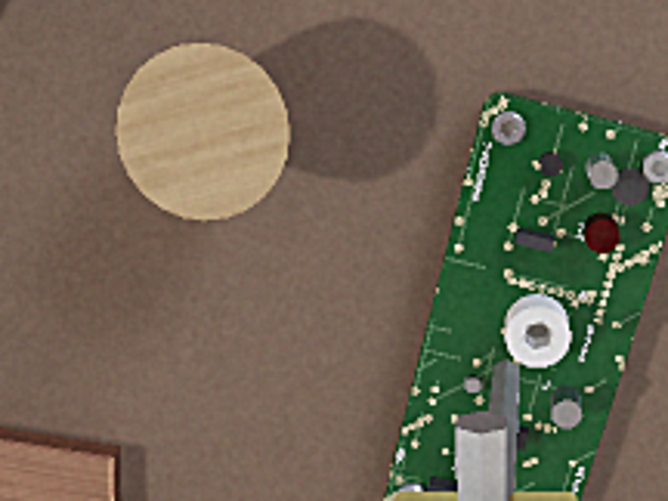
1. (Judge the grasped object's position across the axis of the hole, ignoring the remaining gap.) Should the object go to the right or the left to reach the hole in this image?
The right
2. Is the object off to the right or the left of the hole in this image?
The left
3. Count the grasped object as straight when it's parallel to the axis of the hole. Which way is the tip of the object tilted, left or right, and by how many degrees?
Right, 2 degrees
